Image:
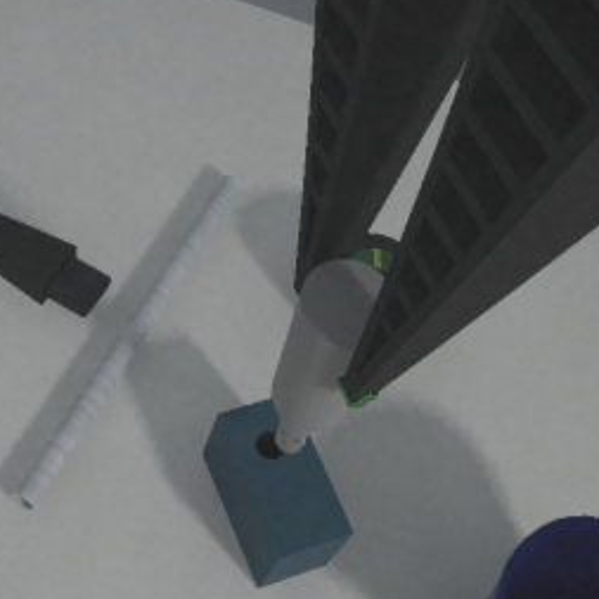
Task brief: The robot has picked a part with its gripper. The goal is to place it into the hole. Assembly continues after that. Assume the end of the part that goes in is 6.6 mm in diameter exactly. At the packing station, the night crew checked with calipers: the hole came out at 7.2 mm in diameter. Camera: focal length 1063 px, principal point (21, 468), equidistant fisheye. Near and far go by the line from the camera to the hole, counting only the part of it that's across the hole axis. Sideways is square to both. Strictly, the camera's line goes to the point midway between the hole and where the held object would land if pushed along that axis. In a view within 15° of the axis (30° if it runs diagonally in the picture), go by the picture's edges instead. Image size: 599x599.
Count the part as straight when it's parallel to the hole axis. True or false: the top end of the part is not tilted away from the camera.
True

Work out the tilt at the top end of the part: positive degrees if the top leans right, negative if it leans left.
-2°

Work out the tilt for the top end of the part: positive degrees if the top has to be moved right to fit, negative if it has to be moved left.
+2°

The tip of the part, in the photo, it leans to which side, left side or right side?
right

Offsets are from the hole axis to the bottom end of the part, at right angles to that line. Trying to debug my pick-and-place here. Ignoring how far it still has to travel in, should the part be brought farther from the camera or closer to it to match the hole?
Farther

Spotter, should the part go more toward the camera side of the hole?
No

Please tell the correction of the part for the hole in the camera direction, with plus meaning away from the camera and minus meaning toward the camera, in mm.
+1.9 mm

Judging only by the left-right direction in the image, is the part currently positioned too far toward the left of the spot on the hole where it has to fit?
No

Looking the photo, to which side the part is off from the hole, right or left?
Right

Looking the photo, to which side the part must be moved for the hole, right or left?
Left
